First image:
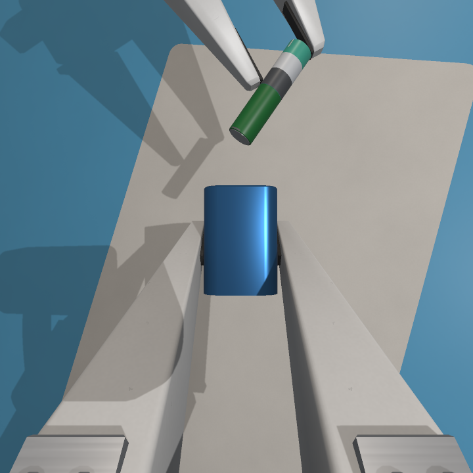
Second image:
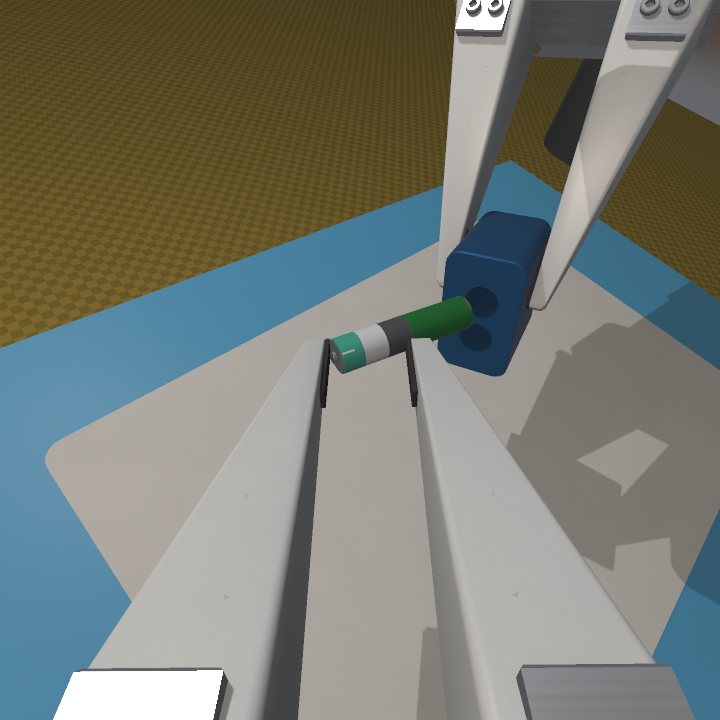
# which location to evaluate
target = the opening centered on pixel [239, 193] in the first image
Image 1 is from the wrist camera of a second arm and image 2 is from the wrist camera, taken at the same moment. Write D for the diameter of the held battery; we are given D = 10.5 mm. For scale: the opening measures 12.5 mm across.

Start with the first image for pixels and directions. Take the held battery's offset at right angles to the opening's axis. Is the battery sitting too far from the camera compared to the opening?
No
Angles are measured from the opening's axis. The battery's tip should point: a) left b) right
b
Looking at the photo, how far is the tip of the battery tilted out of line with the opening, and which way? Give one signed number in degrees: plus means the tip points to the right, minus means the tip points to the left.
-34°
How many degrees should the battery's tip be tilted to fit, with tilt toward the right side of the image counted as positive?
34°
